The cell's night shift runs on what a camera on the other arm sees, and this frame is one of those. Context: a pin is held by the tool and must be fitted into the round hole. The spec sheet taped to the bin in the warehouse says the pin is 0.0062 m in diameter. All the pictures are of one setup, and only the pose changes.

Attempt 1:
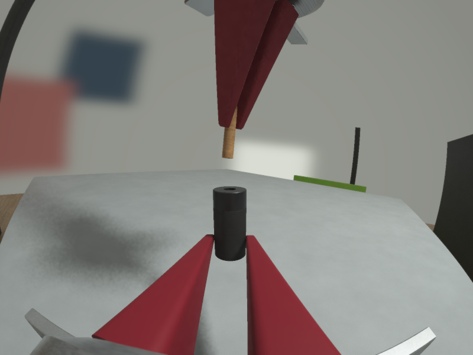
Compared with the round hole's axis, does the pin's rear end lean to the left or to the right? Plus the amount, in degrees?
right, 5°
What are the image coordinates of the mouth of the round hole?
(229, 189)

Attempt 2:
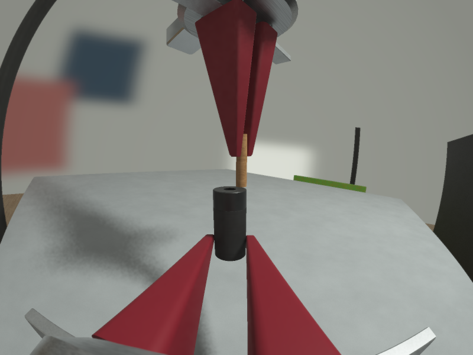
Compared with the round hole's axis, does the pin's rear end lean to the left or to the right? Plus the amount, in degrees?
0°
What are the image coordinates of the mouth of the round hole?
(229, 189)

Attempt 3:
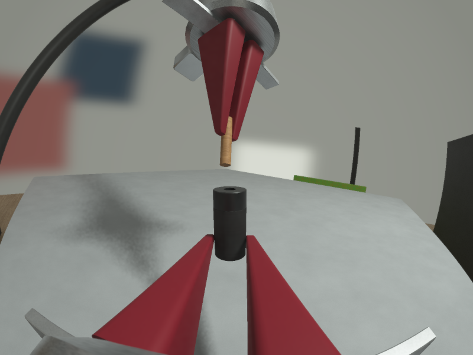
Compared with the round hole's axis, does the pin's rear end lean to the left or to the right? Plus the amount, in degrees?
right, 2°
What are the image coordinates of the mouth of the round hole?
(229, 189)

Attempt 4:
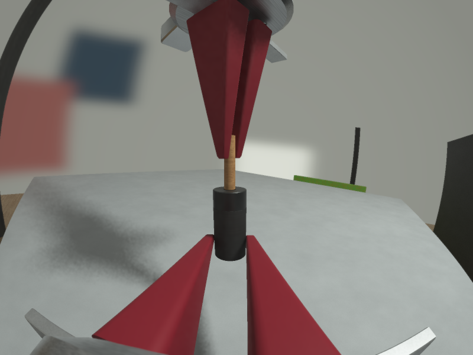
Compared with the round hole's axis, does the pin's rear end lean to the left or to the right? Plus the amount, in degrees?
0°
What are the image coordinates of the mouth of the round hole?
(229, 189)

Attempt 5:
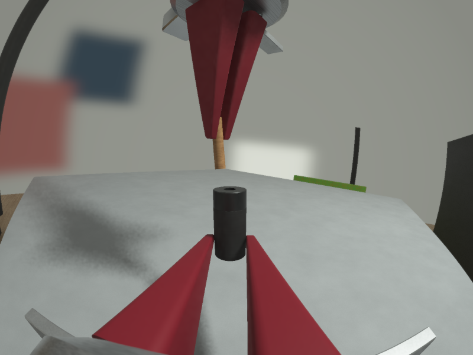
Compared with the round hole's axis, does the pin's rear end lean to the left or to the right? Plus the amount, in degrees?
left, 5°
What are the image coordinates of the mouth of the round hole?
(229, 189)

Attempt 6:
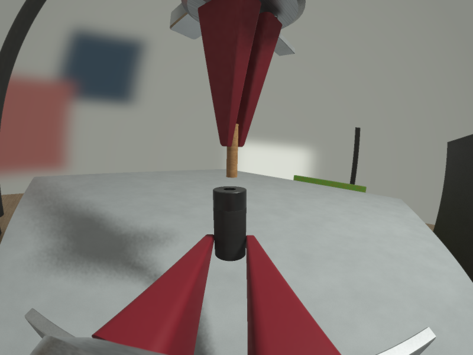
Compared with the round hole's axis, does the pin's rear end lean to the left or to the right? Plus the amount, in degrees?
right, 1°
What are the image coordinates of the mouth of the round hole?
(229, 189)

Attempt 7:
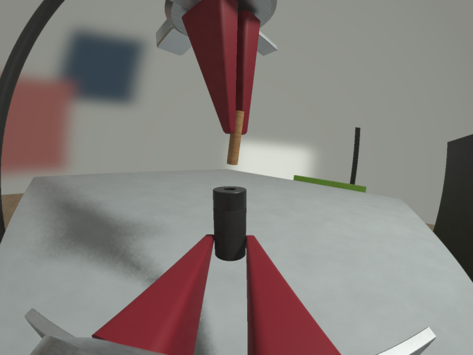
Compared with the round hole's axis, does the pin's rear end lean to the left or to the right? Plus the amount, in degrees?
right, 7°
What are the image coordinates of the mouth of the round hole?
(229, 189)

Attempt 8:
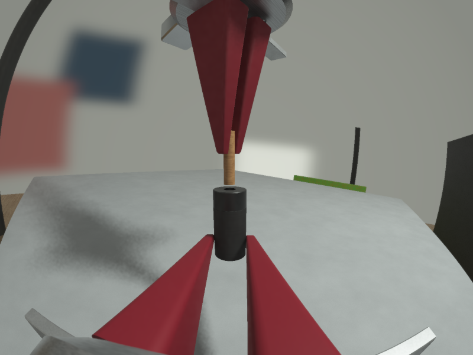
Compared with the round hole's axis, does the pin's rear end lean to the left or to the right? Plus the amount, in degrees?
0°
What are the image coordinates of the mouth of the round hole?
(229, 189)
